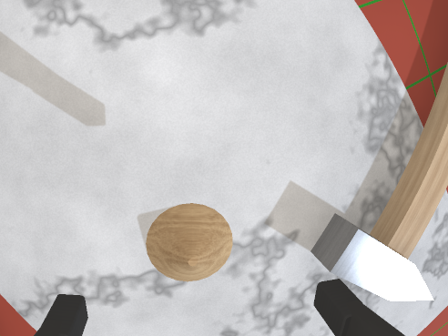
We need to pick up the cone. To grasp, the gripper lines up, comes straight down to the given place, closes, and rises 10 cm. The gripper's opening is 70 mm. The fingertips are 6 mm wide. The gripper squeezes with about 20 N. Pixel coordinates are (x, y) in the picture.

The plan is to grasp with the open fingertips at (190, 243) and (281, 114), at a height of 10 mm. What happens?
A finger hits the cone on the way in.
